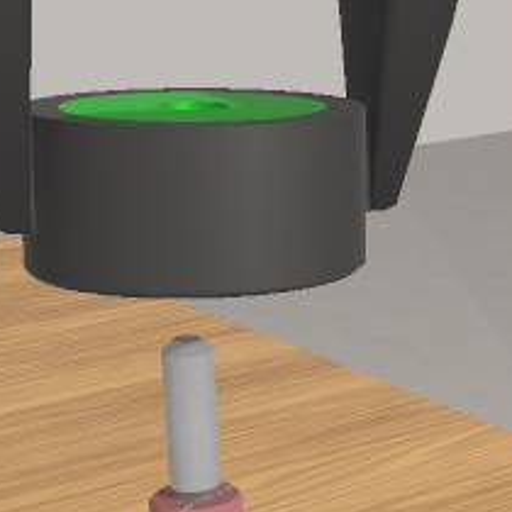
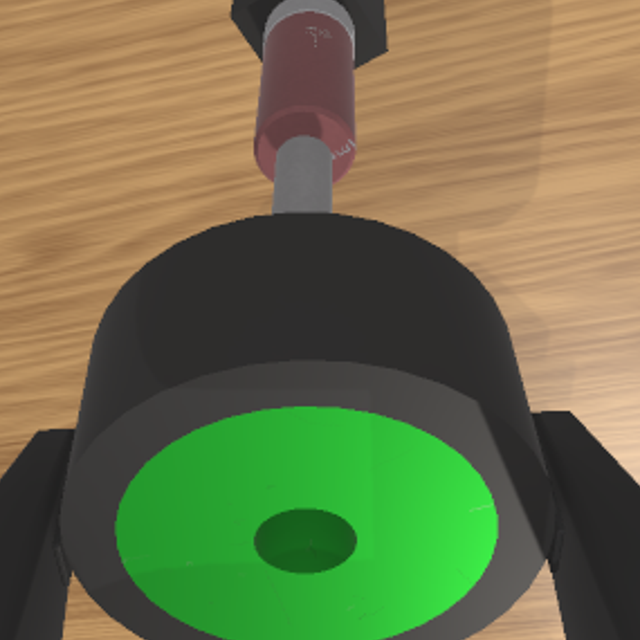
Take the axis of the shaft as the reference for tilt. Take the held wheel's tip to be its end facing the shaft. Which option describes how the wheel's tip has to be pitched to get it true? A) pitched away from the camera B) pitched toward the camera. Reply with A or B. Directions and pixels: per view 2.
B
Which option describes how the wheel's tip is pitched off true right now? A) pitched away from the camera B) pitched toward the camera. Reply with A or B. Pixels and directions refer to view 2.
A
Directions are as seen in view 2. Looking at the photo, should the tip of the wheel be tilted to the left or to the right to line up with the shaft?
To the right.
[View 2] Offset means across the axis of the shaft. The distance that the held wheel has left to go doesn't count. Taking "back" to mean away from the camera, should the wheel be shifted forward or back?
forward
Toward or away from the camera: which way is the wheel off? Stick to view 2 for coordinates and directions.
Away from the camera
